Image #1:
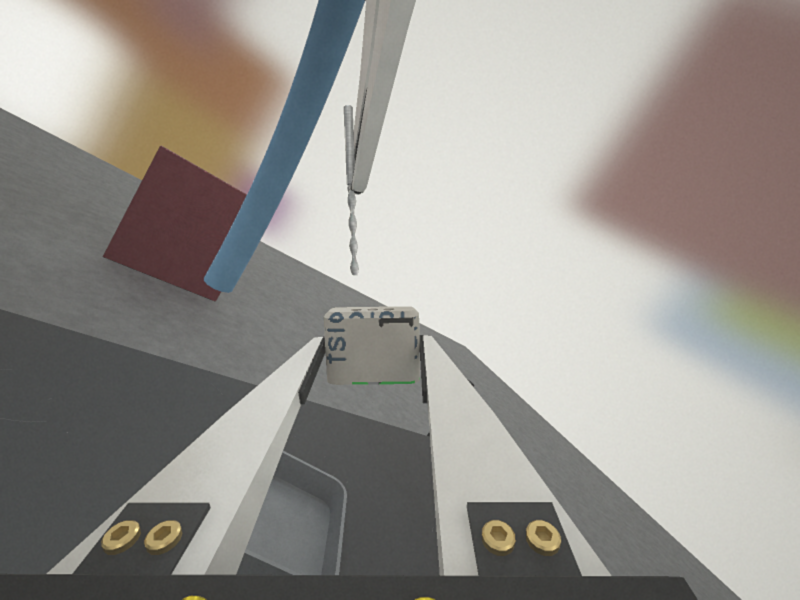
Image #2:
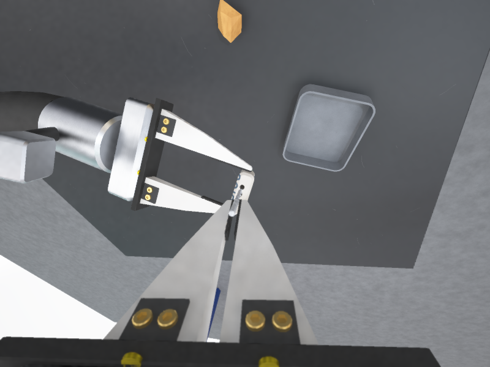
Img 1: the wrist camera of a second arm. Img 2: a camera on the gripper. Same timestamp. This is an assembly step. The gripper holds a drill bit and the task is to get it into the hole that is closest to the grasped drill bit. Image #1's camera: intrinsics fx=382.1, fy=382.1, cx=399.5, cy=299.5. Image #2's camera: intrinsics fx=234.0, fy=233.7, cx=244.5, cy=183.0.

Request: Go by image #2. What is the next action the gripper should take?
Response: It's lined up and straight, so guide it straight in.
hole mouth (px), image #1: (356, 309)
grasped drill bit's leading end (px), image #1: (354, 275)
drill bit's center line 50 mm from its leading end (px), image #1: (349, 140)
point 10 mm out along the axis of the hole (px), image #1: (355, 284)
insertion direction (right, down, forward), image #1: [0.02, 0.99, 0.16]
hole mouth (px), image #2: (242, 187)
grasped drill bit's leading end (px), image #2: (240, 190)
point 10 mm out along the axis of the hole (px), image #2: (241, 189)
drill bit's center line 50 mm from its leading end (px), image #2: (234, 207)
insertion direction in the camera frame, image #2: [0.06, -0.18, 0.98]
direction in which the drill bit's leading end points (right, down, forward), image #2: [0.06, -0.18, 0.98]
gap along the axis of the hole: 13.9 mm
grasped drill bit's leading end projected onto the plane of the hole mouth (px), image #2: (242, 187)
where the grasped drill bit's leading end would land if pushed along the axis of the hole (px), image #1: (356, 309)
